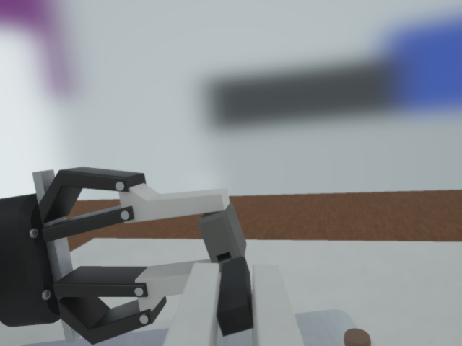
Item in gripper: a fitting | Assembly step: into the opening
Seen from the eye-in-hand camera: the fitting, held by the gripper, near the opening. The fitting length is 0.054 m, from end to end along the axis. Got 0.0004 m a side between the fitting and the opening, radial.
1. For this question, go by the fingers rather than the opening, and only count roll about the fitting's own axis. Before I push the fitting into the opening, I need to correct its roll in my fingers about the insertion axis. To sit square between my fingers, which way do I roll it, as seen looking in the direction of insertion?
Clockwise
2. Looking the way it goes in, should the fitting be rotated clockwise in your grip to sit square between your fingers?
Yes
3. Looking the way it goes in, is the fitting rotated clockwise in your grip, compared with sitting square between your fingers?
No
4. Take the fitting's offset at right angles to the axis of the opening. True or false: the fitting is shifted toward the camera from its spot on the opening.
True
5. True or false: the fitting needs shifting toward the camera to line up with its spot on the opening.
False
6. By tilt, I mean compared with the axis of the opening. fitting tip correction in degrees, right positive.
4
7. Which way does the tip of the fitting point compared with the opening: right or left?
Left
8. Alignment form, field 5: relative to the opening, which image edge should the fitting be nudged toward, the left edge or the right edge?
Left edge
